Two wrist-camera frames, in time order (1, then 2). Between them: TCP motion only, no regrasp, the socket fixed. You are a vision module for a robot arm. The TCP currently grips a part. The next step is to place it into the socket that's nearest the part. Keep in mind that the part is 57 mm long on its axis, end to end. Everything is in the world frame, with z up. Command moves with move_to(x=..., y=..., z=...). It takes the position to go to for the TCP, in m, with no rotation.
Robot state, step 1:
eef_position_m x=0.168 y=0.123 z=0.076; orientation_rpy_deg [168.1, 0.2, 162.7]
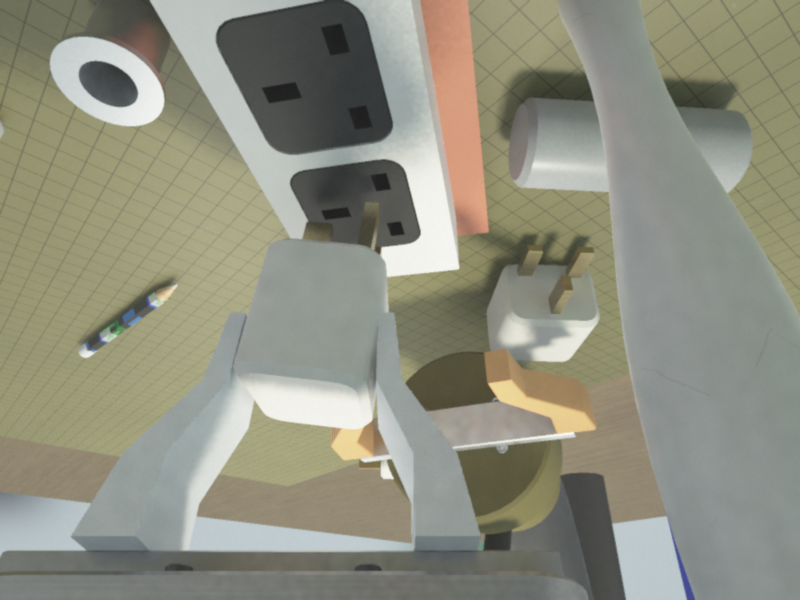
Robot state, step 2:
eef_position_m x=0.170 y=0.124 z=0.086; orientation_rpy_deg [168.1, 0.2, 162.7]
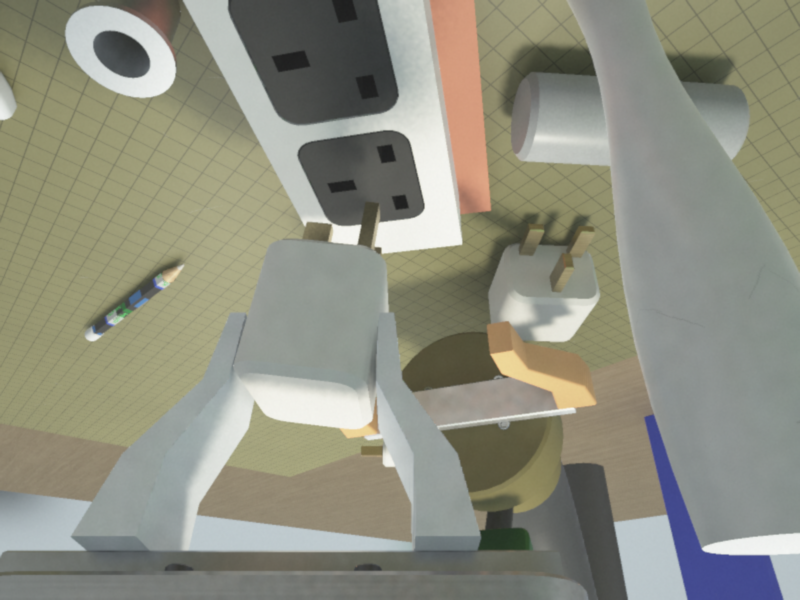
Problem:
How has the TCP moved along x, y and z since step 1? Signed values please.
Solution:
x=0.002 y=0.001 z=0.010
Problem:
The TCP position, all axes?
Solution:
x=0.170 y=0.124 z=0.086
